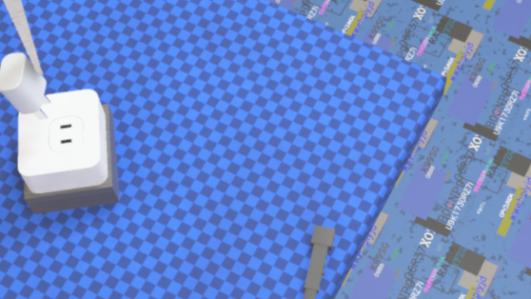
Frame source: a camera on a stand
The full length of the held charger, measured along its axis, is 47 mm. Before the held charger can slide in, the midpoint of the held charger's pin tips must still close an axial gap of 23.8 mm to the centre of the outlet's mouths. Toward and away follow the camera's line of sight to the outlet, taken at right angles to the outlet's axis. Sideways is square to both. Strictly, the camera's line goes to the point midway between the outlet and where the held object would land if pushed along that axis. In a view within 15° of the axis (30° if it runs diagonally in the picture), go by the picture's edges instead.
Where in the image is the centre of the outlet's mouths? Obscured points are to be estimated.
(66, 133)

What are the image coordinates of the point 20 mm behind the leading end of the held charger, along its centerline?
(31, 94)

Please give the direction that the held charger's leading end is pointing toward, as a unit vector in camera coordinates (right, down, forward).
[0.24, 0.47, 0.85]

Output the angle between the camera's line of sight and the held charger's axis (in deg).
45°

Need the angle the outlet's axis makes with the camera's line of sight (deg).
38°

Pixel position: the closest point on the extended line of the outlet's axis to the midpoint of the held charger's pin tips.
(56, 114)

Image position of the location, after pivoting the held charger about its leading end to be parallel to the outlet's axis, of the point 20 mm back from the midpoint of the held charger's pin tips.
(37, 93)

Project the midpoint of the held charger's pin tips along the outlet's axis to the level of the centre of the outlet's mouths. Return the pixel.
(54, 130)

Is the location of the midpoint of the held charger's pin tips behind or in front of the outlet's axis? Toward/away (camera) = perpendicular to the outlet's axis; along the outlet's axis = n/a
behind

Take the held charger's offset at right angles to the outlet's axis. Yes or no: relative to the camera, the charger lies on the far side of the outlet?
Yes

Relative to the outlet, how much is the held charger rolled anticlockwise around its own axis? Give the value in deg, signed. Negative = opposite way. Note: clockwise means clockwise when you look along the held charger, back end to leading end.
-10

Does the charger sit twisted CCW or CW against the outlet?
It sits twisted 10° CW.

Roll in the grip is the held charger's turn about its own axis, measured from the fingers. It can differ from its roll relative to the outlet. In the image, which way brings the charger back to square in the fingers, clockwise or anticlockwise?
anticlockwise

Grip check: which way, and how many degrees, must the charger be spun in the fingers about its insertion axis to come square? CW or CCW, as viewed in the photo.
CCW 30°

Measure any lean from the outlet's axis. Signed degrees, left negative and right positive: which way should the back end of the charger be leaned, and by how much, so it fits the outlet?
+11°
